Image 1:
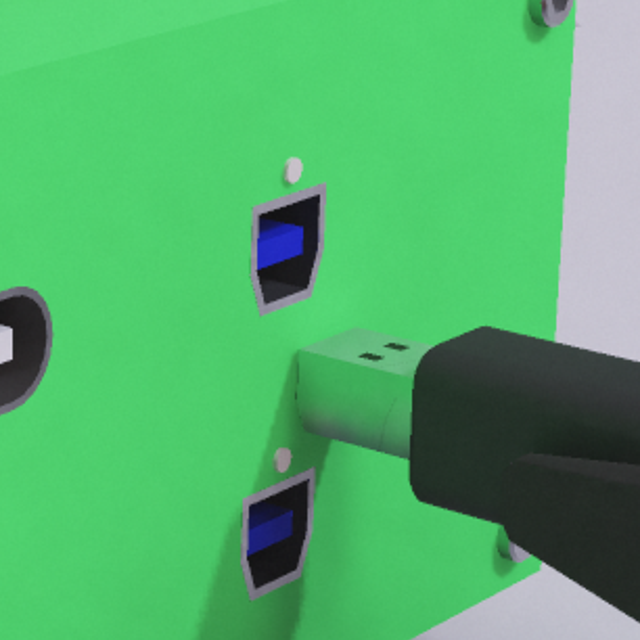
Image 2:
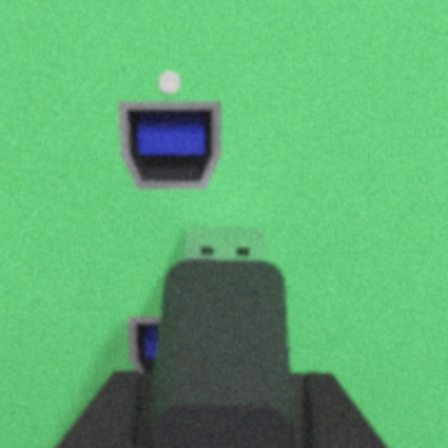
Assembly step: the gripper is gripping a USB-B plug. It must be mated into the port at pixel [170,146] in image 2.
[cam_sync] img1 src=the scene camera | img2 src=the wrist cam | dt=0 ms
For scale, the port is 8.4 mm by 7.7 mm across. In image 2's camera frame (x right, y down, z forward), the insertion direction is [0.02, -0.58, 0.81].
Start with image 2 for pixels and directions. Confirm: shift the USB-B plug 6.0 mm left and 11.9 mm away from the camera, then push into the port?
No. That move goes the wrong way. Shift the USB-B plug 6.0 mm left and 11.9 mm towards the camera. Then push it straight in.

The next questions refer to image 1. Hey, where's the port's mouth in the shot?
[287, 250]

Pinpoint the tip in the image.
[323, 379]

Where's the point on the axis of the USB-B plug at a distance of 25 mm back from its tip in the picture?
[594, 450]

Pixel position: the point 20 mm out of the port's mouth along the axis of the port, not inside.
[506, 300]

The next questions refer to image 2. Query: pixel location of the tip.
[225, 256]

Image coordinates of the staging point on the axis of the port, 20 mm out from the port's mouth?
[162, 242]

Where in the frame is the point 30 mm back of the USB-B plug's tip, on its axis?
[221, 426]

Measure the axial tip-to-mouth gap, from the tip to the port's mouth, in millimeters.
0.2 mm

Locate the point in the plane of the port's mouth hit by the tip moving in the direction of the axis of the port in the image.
[225, 255]

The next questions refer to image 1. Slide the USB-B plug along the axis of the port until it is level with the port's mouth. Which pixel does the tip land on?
[321, 379]

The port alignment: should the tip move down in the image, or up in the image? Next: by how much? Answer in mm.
up, 9.4 mm

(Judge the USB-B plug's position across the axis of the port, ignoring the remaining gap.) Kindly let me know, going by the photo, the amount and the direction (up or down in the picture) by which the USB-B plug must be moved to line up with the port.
Up, 9.4 mm
